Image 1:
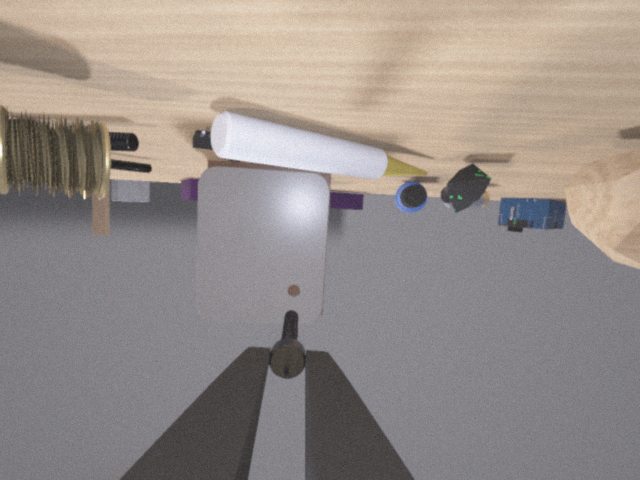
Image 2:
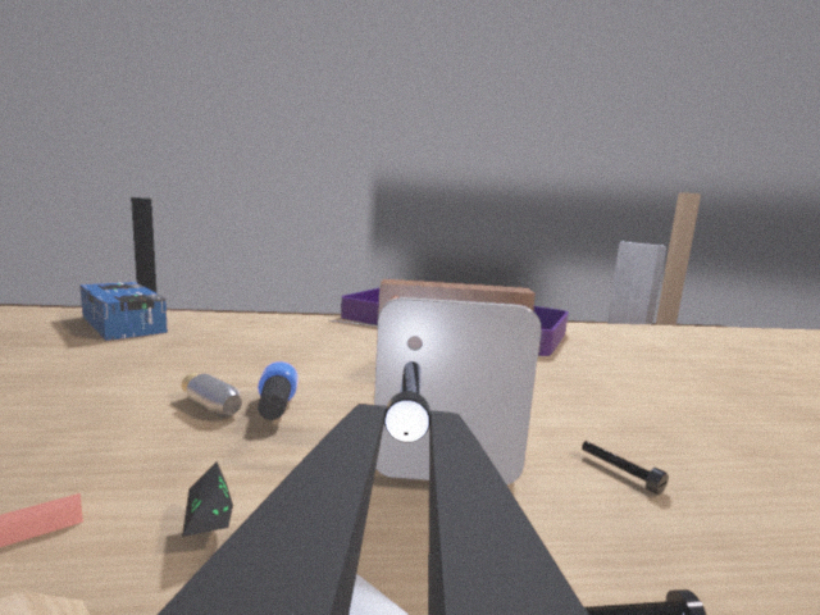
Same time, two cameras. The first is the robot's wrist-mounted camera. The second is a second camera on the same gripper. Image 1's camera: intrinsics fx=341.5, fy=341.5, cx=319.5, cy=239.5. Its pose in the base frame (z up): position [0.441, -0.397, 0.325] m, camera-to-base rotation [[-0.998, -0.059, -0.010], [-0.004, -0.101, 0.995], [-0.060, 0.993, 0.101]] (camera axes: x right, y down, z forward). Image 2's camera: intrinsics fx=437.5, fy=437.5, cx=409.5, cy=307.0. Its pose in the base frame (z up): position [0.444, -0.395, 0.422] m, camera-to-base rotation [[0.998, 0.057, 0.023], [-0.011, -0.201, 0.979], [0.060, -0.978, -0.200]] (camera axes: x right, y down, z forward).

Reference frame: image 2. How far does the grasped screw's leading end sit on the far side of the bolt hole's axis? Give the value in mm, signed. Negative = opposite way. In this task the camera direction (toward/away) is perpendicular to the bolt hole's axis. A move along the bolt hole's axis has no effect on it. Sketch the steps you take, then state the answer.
Image 2: leading end at (412, 369), bolt hole at (414, 343)
Image 1: leading end at (291, 316), bolt hole at (293, 290)
Let g be the gap along the axis, d the offset away from image 2's camera, and s the offset to the right in image 2
s ≈ 0.0 mm
In image 2 it looks 8.7 mm out along the axis: 0.28 g + 0.96 d = 8.7
In image 1 it looks 10.9 mm out along the axis: 0.25 g - 0.97 d + 0.01 s = 10.9
Solving: g = 36.9 mm, d = -1.7 mm
Final answer: -1.7
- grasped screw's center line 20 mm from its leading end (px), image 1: (289, 335)
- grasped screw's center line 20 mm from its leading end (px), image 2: (410, 390)
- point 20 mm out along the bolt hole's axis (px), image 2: (413, 358)
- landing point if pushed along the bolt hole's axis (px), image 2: (415, 339)
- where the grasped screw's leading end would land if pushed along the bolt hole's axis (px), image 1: (293, 293)
